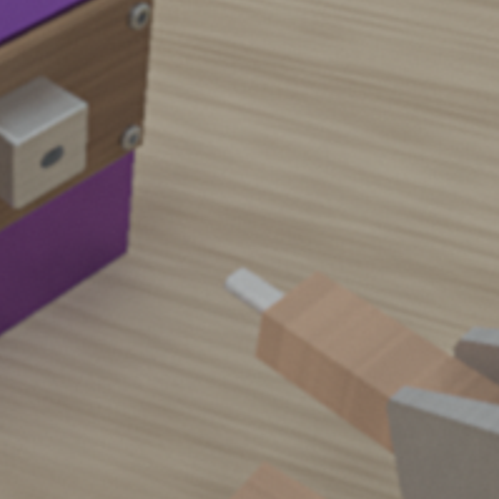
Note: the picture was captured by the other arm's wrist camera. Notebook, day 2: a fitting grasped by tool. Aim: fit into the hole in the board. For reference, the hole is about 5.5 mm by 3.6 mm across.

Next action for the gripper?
It's lined up and straight, so push it straight in.
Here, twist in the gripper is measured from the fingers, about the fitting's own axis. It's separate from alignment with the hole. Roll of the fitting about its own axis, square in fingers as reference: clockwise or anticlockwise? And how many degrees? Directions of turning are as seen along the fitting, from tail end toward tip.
Can't tell exactly from this view: somewhere between 18° clockwise and 18° anticlockwise. I'd look again from closer, or from another side.
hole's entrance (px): (52, 157)
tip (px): (234, 279)
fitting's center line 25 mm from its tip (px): (372, 371)
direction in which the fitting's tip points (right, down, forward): [-0.66, -0.48, 0.57]
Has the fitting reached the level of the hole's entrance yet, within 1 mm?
no
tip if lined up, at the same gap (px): (234, 279)
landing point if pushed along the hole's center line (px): (52, 157)
